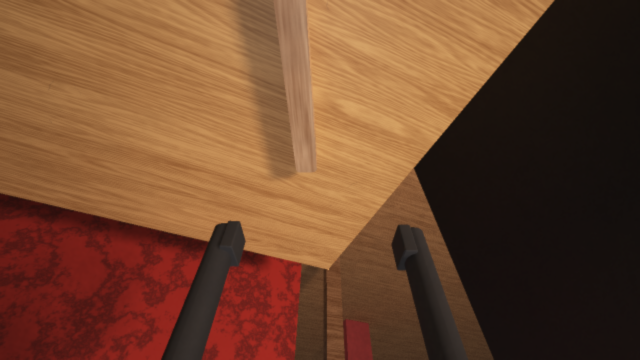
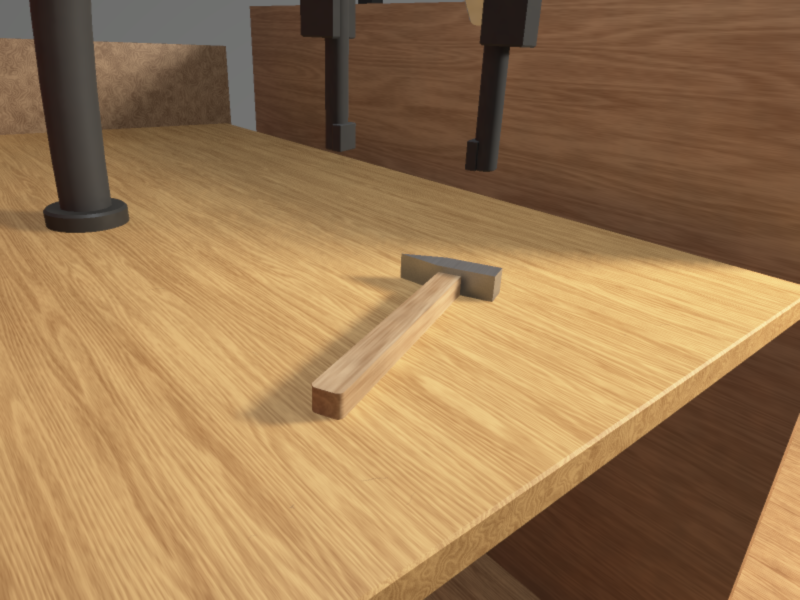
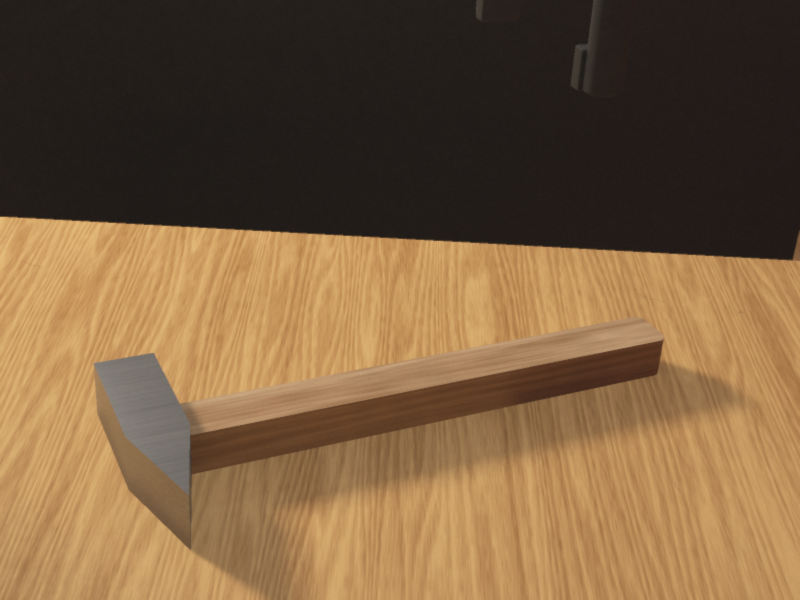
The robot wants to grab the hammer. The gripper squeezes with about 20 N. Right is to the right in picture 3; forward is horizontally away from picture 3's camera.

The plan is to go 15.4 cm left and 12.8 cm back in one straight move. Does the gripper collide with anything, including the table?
No
